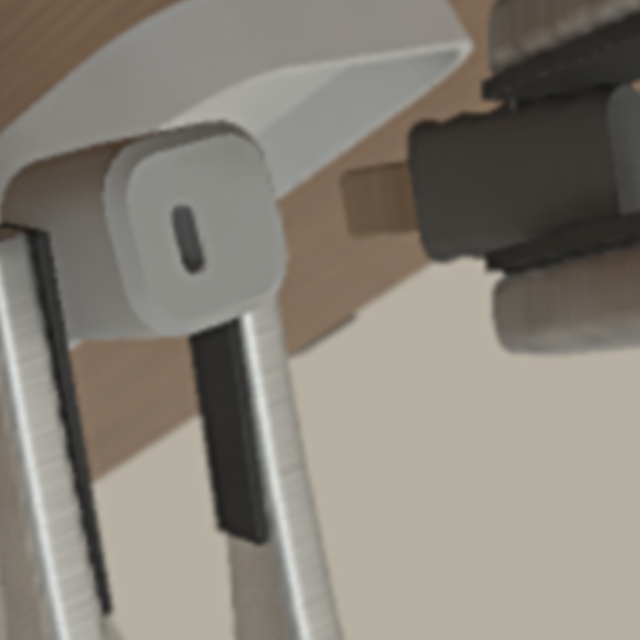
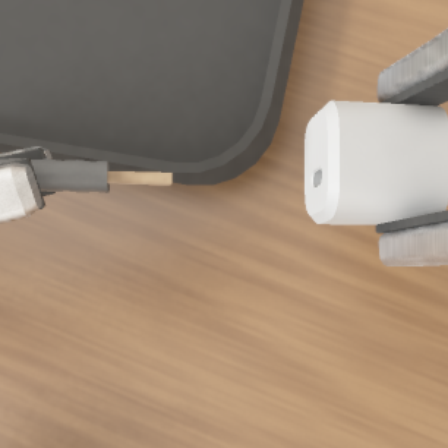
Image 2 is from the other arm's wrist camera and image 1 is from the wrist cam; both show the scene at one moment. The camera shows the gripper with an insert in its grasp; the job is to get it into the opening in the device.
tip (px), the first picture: (351, 205)
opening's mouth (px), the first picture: (189, 237)
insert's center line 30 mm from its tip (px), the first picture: (616, 164)
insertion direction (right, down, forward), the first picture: [-0.61, -0.04, 0.79]
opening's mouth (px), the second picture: (316, 178)
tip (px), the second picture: (171, 179)
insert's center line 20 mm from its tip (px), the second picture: (50, 176)
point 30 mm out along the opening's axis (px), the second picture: (145, 173)
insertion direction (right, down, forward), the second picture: [0.97, -0.02, 0.23]
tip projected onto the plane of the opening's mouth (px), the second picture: (314, 182)
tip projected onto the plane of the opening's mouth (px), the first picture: (181, 227)

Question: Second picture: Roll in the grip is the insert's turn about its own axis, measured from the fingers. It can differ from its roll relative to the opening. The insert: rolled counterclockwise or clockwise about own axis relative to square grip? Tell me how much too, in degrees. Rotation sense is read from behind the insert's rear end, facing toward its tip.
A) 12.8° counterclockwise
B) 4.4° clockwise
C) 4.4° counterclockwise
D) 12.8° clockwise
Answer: A

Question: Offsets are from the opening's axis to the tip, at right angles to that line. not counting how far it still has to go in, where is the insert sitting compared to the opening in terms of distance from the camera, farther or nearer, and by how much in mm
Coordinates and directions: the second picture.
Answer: farther, 1.1 mm

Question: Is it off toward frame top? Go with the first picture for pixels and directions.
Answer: Yes

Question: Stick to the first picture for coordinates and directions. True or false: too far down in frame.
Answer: False
